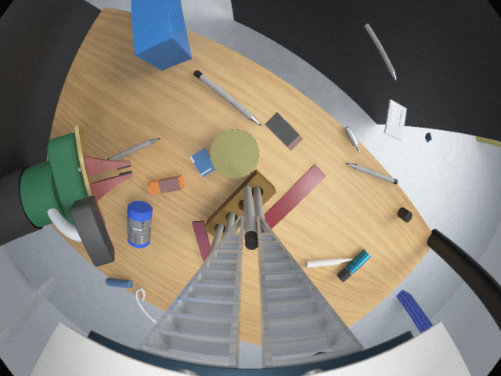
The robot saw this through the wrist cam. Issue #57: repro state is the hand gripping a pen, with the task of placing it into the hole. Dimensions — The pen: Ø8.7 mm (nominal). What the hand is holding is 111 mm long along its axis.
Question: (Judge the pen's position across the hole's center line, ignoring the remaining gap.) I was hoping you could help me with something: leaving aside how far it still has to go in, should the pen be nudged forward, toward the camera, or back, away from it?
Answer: back

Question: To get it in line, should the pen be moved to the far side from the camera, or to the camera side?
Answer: To the far side from the camera, 28.8 mm.

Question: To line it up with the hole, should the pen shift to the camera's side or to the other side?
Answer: the other side

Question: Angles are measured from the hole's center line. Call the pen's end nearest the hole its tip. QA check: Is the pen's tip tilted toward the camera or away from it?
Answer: The tip is tilted 2° toward the camera.

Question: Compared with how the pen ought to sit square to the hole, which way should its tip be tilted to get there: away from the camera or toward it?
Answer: Away from the camera

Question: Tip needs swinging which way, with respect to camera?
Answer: Away from the camera.

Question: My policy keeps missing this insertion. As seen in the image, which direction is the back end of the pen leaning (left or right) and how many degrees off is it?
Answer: Right, 3 degrees

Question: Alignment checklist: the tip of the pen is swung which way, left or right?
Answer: left
